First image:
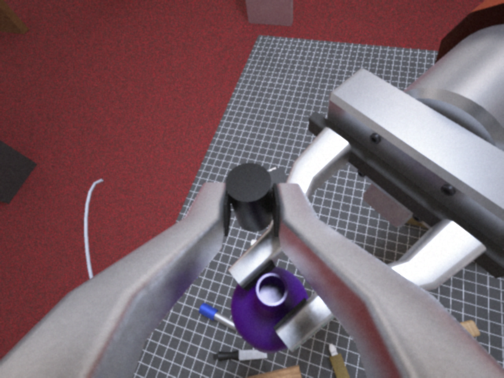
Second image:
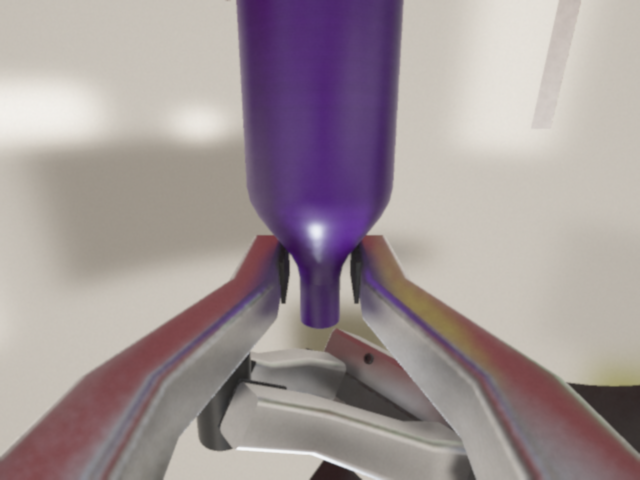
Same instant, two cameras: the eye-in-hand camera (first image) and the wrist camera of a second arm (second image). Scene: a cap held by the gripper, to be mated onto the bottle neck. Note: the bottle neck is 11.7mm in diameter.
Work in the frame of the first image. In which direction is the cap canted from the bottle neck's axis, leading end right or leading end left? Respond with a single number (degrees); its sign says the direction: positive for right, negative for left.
3

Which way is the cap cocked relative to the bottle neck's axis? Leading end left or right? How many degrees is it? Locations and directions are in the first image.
Right, 3°

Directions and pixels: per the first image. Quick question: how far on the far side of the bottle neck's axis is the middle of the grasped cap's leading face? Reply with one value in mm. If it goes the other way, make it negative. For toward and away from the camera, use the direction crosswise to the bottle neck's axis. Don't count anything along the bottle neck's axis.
28.5

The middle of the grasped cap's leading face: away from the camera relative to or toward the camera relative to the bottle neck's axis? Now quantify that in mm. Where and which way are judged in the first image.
Away, 28.5 mm

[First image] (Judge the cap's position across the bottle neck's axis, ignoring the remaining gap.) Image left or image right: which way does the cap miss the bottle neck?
Image left

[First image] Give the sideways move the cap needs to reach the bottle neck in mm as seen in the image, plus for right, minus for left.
+5.9 mm

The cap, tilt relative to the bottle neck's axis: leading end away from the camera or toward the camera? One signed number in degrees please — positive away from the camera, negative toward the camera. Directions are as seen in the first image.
0
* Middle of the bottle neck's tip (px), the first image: [271, 289]
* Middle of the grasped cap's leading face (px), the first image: [254, 214]
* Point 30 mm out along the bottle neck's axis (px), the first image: [274, 265]
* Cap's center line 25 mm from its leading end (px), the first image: [248, 182]
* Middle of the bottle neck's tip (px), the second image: [320, 319]
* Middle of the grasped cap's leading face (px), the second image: [221, 351]
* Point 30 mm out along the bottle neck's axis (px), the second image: [319, 403]
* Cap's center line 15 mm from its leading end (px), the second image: [224, 398]
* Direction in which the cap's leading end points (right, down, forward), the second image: [0.03, -0.95, -0.32]
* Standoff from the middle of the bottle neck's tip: 2.2 mm
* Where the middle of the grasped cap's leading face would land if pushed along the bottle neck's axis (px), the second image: [220, 344]
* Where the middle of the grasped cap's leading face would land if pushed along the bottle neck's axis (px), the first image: [254, 217]

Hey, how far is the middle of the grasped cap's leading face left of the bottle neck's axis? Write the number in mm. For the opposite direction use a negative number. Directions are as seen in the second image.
27.5

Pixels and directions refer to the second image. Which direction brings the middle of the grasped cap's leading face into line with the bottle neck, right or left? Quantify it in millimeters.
Right, 27.5 mm
